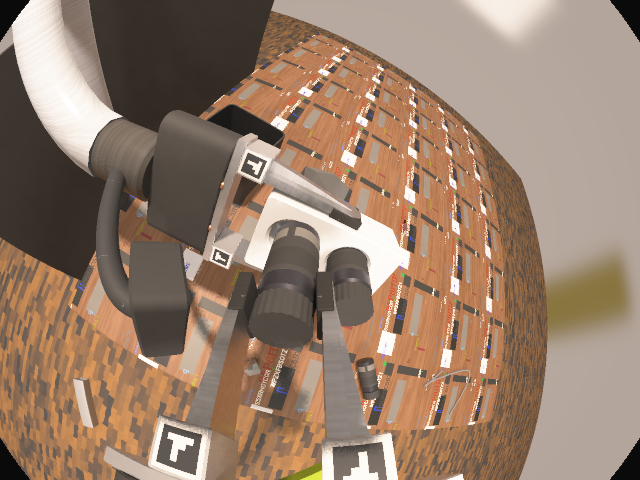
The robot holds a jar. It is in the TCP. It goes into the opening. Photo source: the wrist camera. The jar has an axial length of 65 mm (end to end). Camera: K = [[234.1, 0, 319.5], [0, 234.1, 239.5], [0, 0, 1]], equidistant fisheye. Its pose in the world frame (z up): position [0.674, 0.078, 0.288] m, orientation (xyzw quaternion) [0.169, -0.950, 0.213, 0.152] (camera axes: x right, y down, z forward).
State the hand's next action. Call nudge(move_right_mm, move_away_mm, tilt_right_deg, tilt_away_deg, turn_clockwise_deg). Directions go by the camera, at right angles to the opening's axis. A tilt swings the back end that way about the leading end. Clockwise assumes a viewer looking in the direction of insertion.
nudge(-4.4, 6.3, 0, 0, 0)
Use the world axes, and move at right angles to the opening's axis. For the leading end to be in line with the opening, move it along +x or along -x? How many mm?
+x, 3.1 mm
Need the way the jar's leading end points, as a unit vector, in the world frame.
[0.00, -0.86, -0.51]
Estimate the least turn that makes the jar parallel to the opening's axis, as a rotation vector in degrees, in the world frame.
[0, 0, 0]
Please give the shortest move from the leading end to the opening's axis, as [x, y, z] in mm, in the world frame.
[3.1, 3.6, -6.1]
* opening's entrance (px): (289, 241)
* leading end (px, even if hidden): (297, 239)
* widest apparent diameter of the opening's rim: 44 px
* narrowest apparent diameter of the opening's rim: 36 px
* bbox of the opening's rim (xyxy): [268, 222, 311, 258]
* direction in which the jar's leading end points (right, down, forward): [0.03, -0.55, 0.83]
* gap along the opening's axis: 4.9 mm
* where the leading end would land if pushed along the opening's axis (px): (298, 235)
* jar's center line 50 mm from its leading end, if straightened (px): (284, 304)
